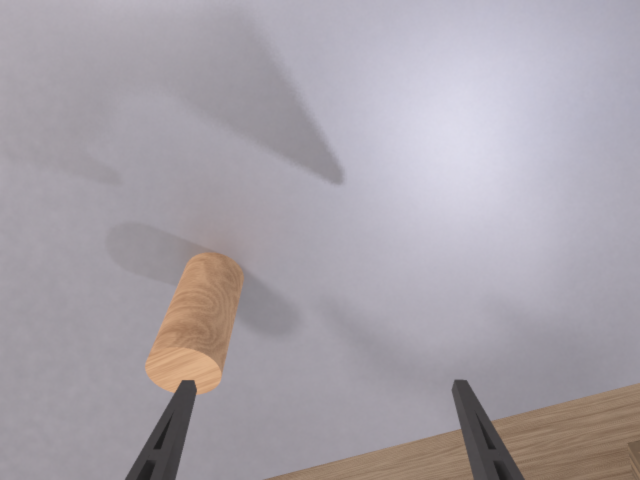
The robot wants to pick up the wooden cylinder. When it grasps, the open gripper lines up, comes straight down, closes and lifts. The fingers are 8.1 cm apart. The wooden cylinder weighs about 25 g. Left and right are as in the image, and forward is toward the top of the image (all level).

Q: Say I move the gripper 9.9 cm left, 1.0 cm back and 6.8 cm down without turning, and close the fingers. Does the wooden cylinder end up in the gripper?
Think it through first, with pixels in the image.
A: Open fingertips: [20, 270] and [196, 270]
Their height above the table: 1.7 cm
Way in: a finger hits the wooden cylinder at [177, 347].
Answer: No.

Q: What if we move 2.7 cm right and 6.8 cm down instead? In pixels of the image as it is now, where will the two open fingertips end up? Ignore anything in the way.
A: [293, 254] and [476, 253]

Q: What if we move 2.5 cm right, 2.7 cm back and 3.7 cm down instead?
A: [286, 349] and [477, 349]
